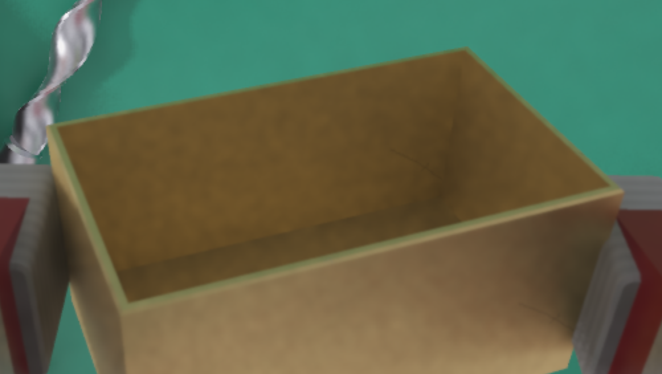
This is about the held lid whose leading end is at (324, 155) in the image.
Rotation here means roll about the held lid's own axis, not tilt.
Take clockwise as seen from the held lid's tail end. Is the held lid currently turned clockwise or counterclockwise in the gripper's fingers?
Clockwise
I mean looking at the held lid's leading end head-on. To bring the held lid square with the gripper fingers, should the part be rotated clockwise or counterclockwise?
Clockwise
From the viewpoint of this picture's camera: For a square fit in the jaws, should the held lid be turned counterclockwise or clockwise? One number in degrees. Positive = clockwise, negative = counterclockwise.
22
